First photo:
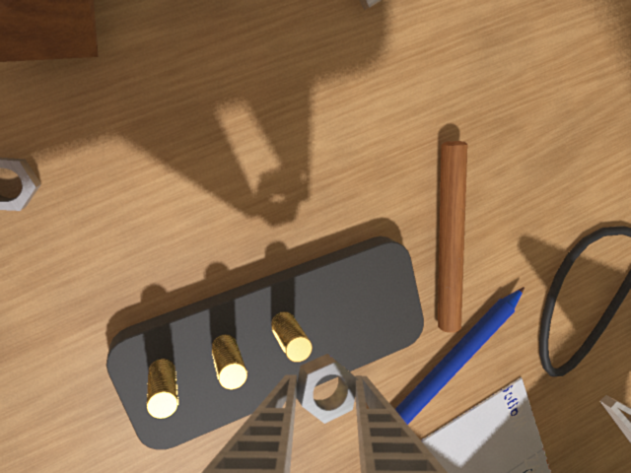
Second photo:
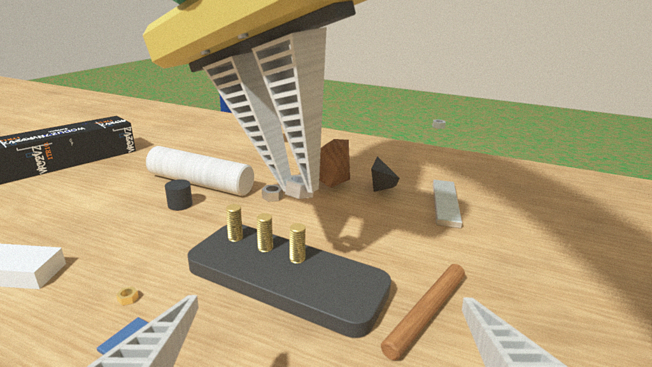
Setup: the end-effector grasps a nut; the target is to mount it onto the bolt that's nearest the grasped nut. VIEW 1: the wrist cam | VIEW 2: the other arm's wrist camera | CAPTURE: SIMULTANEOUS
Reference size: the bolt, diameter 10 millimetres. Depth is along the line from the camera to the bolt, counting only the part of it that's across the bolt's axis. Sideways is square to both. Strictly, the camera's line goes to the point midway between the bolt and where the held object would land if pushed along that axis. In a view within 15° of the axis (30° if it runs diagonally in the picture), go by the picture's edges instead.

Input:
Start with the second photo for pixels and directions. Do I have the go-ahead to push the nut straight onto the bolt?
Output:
No. Tilt the nut's tail end 7° left and 6° closer to the camera, pivoting on its leading end. Move the nut 1 mm left and 1 mm farther from the camera. Then slide it straight on.
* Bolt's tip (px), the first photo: (299, 349)
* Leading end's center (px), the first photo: (321, 382)
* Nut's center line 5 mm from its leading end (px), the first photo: (326, 388)
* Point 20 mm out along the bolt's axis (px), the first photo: (316, 377)
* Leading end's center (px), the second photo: (298, 193)
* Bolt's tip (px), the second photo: (297, 226)
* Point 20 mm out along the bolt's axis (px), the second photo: (297, 197)
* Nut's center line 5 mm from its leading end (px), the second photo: (299, 185)
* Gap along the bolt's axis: 23 mm
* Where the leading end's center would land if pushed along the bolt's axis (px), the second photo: (298, 227)
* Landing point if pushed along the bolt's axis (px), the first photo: (301, 349)
